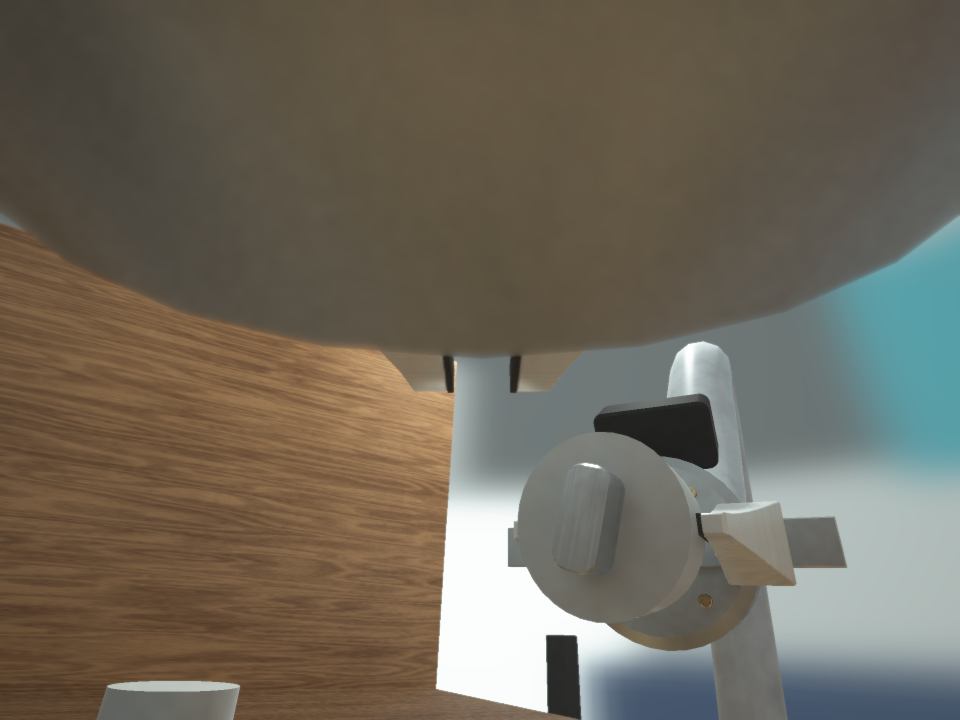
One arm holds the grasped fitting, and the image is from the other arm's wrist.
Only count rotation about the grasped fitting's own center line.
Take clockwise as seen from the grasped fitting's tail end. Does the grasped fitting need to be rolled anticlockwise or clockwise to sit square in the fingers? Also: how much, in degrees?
clockwise, 15°
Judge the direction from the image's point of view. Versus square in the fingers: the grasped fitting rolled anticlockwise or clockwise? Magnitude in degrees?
clockwise, 15°
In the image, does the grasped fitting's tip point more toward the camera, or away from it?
toward
